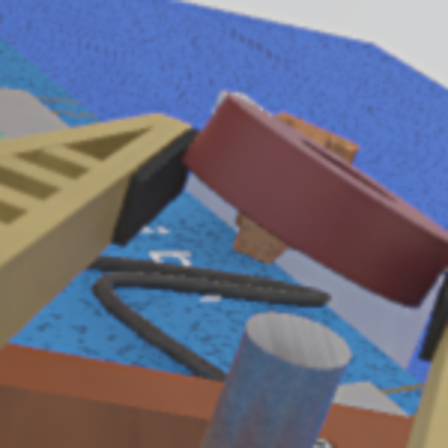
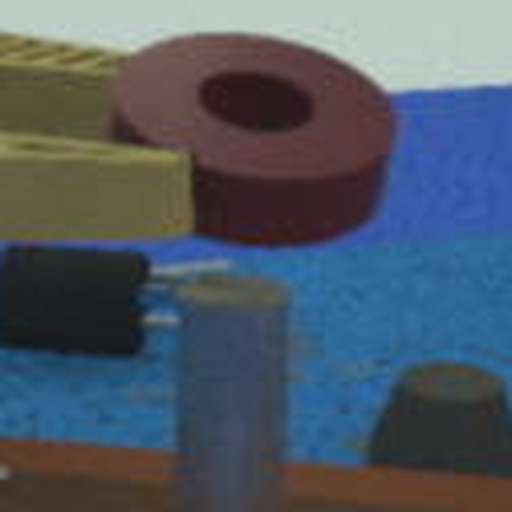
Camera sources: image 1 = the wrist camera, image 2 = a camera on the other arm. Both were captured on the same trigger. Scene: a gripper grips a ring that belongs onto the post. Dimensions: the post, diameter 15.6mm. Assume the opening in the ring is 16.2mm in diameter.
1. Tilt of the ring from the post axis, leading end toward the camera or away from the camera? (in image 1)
toward
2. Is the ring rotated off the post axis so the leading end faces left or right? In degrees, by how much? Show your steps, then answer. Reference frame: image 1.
Leading end at [305, 233]
10 mm back along its center line: [345, 175]
If it were straight, that would be at [329, 170]
The difference has a component of 16.3 px right
At about 7.34 px/mm, that's 16.3 / 7.34 = 2.2 mm
Its rear end leans asin(2.2 / 10) = 13° that way, so its leading end points left
Answer: 13 degrees left
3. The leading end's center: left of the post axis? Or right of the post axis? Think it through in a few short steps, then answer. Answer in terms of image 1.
Leading end at [305, 233], post at [299, 339]
Gap along the axis ≈ 16.1 mm
Pushed straight on, it lands at [267, 332]
Its miss has a component of 32.9 px left
Scale that way ≈ 7.08 px/mm
Offset = 32.9 / 7.08 = 4.6 mm
Answer: left
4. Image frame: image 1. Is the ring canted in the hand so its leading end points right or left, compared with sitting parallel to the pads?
left
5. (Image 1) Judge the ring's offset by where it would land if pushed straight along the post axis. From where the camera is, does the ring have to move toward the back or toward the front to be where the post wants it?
back
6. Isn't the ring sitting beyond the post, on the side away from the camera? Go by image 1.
No
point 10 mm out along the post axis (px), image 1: [322, 280]
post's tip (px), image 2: [234, 291]
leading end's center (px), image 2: [244, 168]
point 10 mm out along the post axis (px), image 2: [236, 220]
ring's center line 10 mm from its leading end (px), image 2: [255, 105]
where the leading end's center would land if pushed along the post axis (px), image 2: [241, 280]
